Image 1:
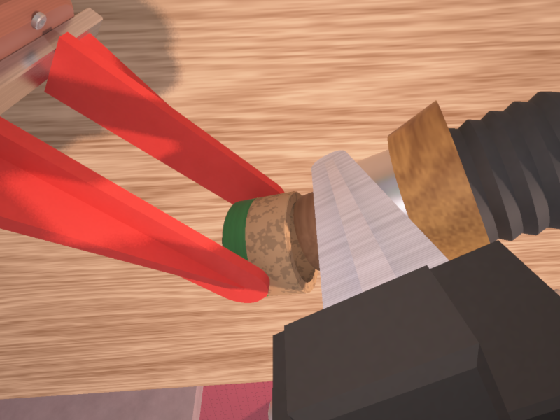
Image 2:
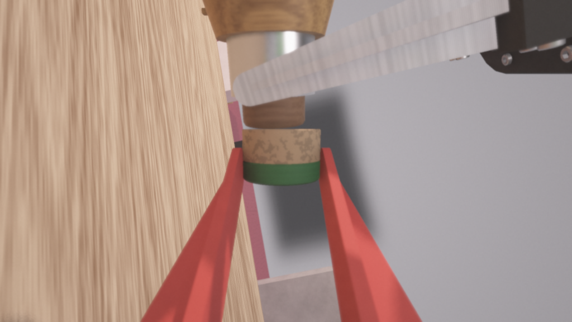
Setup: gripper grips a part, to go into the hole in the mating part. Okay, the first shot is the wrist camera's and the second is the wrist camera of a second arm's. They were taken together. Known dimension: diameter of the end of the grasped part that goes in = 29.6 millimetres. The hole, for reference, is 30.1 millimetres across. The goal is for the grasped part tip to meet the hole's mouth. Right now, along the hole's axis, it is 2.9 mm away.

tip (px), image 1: (312, 233)
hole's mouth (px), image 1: (304, 241)
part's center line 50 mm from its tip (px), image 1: (454, 189)
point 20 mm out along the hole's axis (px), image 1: (358, 234)
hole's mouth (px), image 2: (281, 129)
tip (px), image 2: (274, 123)
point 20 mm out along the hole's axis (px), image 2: (281, 86)
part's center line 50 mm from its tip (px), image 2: (269, 6)
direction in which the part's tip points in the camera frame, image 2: [0.03, 0.95, 0.31]
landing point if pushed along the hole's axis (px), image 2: (274, 129)
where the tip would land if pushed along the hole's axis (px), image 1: (305, 234)
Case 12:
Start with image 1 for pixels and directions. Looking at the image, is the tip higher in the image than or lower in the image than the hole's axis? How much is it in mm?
higher, 2.2 mm
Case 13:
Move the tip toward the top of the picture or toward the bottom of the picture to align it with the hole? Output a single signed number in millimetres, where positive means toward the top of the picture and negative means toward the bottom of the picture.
-2.2
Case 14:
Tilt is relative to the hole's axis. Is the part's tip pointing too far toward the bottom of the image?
Yes
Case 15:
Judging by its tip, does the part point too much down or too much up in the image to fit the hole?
down
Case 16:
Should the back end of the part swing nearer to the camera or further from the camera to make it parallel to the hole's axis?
further
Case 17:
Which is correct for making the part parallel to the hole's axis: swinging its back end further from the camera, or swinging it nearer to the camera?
further
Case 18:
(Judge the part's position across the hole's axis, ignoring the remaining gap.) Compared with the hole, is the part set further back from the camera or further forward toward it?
Further back
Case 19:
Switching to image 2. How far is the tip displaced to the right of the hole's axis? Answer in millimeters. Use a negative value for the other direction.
-3.4
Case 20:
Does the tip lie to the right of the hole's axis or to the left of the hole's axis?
left
